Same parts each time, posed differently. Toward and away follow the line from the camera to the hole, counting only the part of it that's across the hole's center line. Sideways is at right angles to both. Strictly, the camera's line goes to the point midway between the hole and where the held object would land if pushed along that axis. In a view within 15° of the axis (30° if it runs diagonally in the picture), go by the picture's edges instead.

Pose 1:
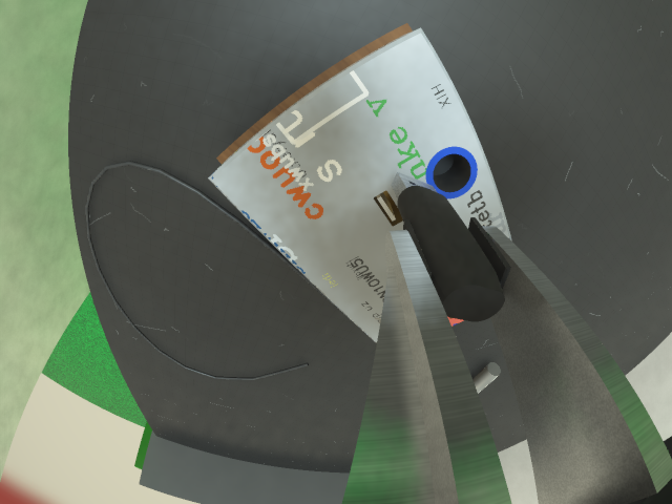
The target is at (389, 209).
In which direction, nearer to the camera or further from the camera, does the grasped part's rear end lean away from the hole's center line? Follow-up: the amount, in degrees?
0 degrees
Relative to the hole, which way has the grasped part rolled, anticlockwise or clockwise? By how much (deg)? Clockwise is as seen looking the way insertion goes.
36 degrees anticlockwise
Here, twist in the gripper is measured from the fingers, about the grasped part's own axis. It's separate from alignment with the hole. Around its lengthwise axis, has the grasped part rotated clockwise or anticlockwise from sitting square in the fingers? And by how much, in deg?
23 degrees clockwise

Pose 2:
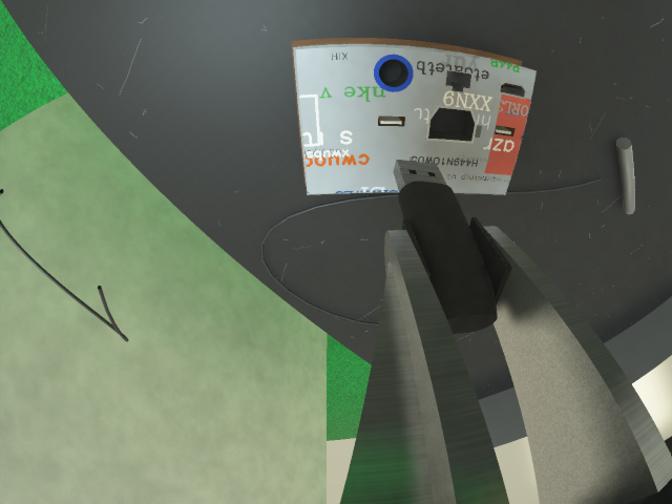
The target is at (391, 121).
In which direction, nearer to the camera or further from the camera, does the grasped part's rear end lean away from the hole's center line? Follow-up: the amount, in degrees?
6 degrees further
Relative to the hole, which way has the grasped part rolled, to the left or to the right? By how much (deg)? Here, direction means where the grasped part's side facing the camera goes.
7 degrees right
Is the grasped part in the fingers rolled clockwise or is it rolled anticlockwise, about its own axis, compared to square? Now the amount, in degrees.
9 degrees clockwise

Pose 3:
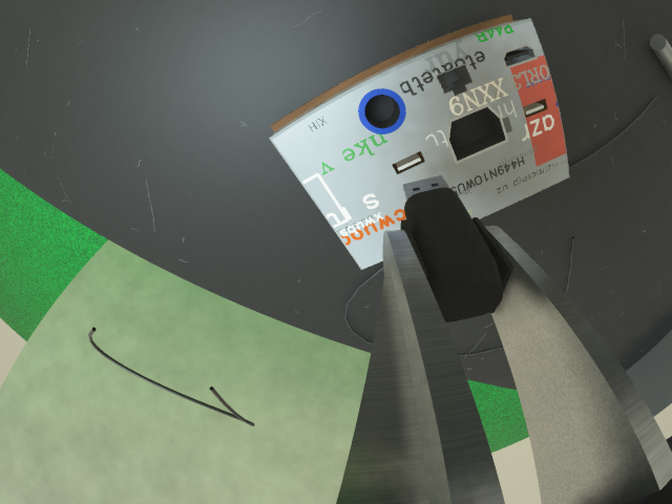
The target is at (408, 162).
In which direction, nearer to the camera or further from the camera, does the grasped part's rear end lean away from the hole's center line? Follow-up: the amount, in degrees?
2 degrees nearer
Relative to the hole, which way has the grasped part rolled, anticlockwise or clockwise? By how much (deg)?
11 degrees clockwise
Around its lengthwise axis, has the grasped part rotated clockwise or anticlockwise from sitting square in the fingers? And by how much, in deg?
16 degrees anticlockwise

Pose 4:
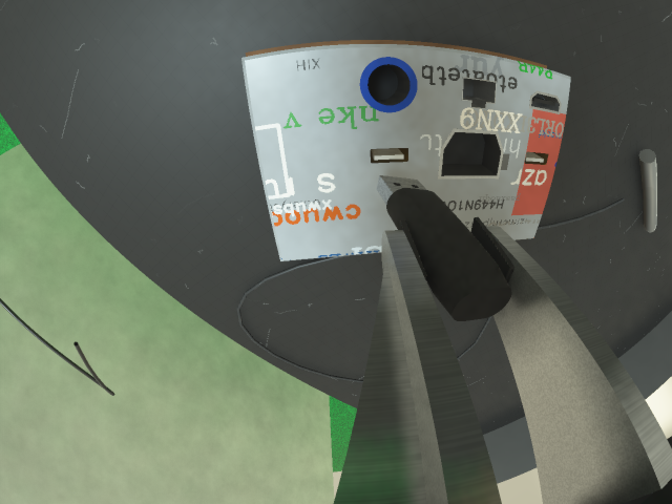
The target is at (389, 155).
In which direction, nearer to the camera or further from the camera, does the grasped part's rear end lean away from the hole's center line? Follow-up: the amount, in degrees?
4 degrees further
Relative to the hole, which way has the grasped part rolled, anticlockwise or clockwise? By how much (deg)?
12 degrees clockwise
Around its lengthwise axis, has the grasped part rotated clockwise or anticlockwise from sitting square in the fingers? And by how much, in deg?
12 degrees clockwise

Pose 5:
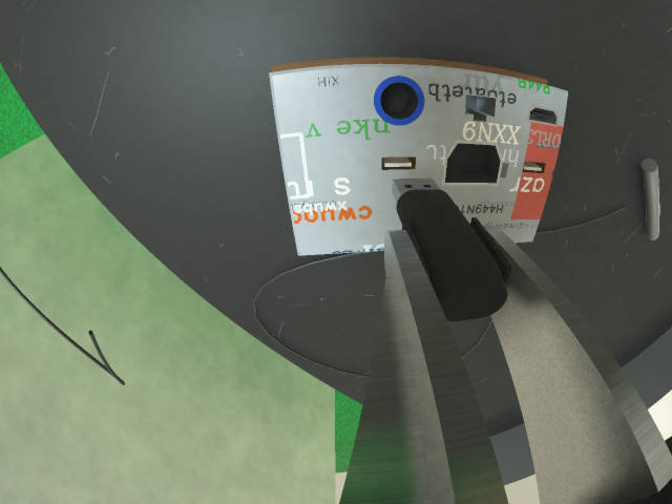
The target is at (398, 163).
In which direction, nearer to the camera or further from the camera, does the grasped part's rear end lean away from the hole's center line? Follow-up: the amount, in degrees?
0 degrees
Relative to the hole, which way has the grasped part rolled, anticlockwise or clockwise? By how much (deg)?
0 degrees
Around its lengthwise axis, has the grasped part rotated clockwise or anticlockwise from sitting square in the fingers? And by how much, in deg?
0 degrees

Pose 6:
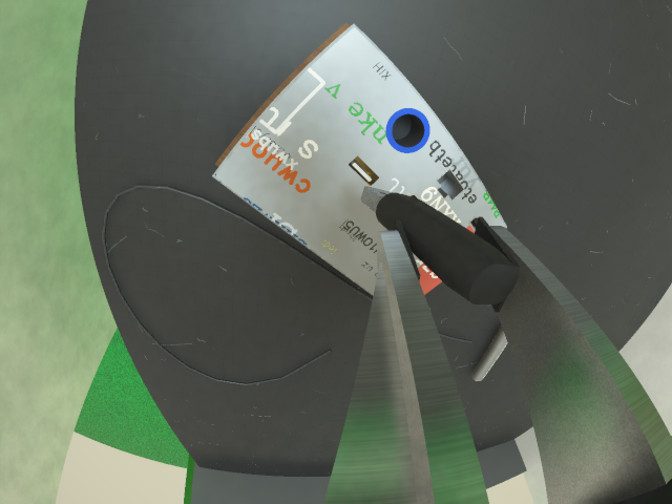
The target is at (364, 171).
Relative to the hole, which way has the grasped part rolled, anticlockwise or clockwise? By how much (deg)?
28 degrees anticlockwise
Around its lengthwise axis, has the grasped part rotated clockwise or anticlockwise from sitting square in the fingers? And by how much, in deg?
20 degrees clockwise

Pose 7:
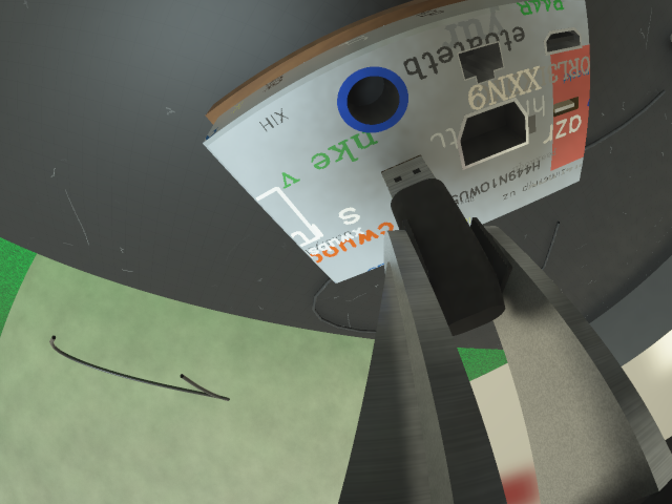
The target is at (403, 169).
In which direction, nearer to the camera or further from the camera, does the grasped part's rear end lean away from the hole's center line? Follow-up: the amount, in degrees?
0 degrees
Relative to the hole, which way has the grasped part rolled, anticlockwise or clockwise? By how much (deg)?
0 degrees
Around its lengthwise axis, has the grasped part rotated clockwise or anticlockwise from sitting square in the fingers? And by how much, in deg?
23 degrees anticlockwise

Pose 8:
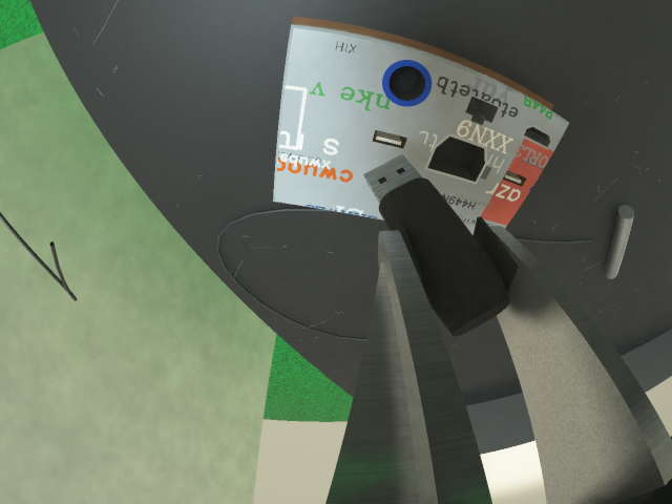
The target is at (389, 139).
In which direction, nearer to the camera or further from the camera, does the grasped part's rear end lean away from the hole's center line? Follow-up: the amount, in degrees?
10 degrees further
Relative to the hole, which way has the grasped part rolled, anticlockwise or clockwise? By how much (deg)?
36 degrees anticlockwise
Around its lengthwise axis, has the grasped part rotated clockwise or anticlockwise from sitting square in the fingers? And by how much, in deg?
21 degrees anticlockwise
